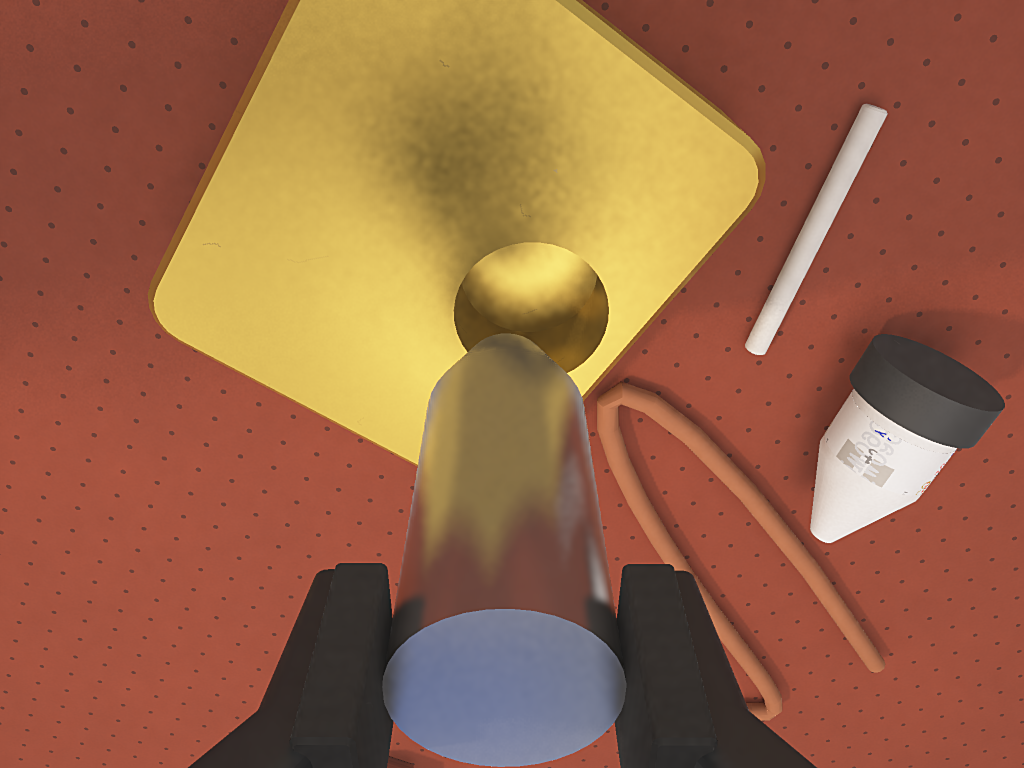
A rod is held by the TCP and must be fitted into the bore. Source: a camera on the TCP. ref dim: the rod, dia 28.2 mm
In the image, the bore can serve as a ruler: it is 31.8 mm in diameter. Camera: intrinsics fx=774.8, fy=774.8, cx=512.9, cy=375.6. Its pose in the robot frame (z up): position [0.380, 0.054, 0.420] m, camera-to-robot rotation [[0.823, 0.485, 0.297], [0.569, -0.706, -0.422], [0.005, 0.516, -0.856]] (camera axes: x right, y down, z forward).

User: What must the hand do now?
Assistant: Shift the rod 0.53 cm right and 0.62 cm to the near side. Then guide it straight in.
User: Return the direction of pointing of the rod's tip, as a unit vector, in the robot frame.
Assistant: [0.00, 0.00, -1.00]
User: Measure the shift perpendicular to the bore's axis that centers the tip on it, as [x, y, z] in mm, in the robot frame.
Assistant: [0.6, 8.2, 0.0]
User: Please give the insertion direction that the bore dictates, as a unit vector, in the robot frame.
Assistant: [0.00, 0.00, -1.00]
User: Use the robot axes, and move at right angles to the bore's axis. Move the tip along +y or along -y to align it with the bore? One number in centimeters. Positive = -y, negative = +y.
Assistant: -0.82
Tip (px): (506, 369)
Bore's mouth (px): (531, 315)
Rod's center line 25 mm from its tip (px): (505, 445)
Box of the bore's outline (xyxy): [454, 242, 608, 381]
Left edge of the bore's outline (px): (453, 317)
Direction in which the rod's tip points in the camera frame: [-0.01, -0.52, 0.86]
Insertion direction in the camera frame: [-0.01, -0.52, 0.86]
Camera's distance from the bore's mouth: 15.9 cm
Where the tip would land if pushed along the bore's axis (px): (506, 342)
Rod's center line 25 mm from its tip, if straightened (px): (505, 445)
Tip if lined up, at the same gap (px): (532, 341)
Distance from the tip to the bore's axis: 0.82 cm
